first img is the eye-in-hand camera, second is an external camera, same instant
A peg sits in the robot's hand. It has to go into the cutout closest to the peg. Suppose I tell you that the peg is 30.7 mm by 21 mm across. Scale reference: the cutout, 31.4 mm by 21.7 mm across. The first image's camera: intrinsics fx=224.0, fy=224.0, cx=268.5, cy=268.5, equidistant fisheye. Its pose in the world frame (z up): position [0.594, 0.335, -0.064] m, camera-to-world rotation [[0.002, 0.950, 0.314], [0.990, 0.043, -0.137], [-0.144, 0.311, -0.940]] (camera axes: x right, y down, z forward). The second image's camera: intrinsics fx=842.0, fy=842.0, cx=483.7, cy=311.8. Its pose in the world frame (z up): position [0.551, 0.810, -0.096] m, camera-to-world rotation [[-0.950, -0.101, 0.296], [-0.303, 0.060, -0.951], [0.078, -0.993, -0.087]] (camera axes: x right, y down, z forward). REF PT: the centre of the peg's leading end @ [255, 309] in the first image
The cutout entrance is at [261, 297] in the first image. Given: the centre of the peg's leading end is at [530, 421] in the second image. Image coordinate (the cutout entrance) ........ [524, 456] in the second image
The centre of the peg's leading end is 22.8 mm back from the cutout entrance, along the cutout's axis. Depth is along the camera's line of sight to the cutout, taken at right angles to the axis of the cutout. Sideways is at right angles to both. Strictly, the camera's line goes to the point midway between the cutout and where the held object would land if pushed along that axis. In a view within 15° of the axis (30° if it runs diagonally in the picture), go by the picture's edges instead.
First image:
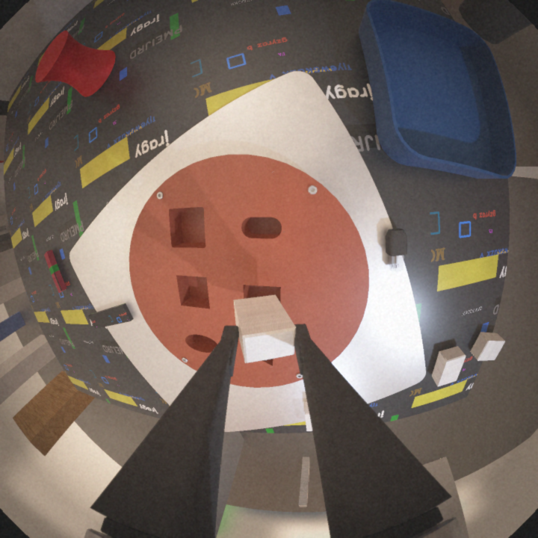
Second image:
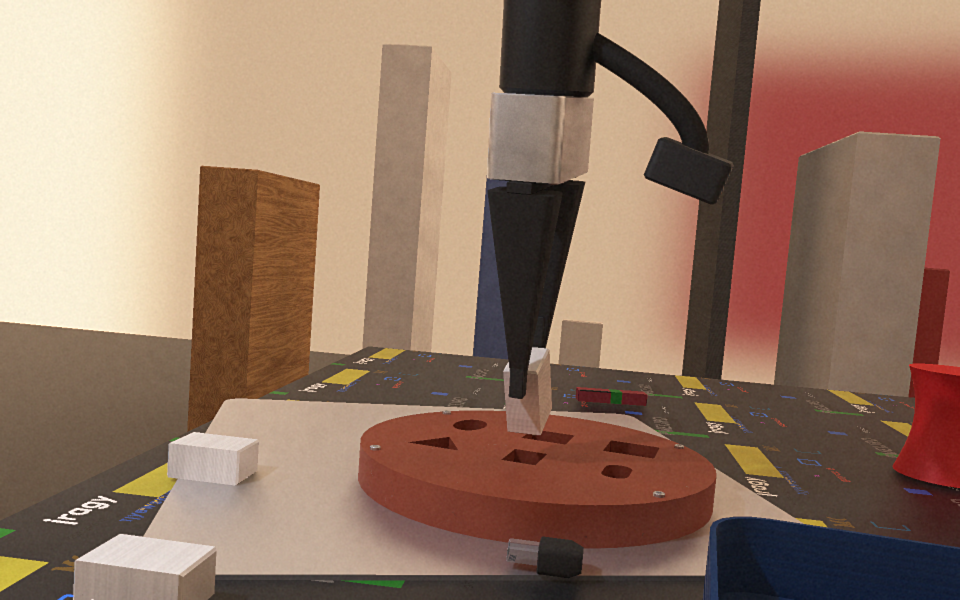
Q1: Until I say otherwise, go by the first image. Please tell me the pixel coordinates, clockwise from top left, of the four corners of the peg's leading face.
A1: [235, 300], [273, 295], [273, 317], [237, 322]
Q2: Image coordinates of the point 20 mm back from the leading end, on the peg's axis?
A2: [260, 323]
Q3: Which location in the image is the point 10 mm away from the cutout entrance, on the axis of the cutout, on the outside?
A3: [259, 303]
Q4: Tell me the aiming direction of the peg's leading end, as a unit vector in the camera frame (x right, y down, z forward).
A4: [-0.25, -0.33, 0.91]
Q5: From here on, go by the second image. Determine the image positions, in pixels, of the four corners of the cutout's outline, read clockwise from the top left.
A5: [501, 459], [515, 448], [547, 454], [535, 465]
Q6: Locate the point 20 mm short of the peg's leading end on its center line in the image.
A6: [528, 394]
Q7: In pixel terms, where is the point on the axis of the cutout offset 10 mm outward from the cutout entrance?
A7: [526, 441]
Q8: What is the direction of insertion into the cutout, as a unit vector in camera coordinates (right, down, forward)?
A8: [-0.08, 0.99, 0.09]
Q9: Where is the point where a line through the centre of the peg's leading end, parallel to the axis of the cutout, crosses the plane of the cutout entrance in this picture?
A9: [527, 456]
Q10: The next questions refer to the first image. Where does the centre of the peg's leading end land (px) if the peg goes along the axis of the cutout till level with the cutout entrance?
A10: [260, 296]
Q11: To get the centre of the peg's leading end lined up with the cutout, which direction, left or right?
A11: Right
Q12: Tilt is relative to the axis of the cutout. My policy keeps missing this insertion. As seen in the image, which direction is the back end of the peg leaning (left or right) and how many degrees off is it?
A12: Right, 22 degrees
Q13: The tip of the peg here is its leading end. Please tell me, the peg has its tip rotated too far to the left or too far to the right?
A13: Too far to the left.
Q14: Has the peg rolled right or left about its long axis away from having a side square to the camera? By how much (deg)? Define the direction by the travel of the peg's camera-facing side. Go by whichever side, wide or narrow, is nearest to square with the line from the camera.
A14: 16° right
